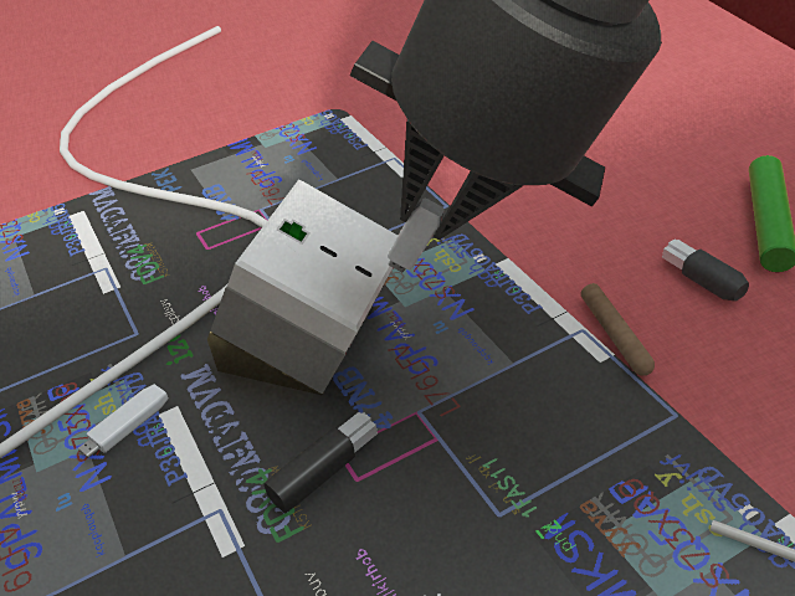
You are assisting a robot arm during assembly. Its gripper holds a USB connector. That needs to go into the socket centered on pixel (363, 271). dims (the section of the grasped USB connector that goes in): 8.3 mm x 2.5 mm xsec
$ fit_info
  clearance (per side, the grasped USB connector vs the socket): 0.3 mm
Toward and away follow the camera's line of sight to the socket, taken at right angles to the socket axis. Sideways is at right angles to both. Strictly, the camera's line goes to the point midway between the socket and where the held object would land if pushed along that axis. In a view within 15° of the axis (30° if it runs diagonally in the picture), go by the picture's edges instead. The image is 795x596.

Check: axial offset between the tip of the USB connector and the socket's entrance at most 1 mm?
No
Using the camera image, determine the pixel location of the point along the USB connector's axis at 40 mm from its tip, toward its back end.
(426, 216)
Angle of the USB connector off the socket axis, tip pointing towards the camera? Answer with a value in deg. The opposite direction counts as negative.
-5
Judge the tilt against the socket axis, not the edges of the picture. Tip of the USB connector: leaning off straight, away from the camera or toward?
Away
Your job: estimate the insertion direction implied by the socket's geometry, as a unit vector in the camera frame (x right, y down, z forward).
[-0.35, 0.57, 0.74]
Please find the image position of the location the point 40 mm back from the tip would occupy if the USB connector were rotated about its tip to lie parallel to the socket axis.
(428, 211)
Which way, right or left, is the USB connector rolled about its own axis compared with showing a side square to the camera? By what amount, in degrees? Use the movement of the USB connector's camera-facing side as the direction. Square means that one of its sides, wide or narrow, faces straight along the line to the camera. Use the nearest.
Right, 4°
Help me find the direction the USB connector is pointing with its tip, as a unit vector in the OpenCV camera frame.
[-0.33, 0.51, 0.80]
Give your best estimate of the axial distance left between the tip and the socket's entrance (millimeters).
9.0 mm
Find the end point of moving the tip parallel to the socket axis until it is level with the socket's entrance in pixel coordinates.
(389, 278)
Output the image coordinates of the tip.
(396, 267)
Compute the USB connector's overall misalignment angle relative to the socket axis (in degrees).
5°
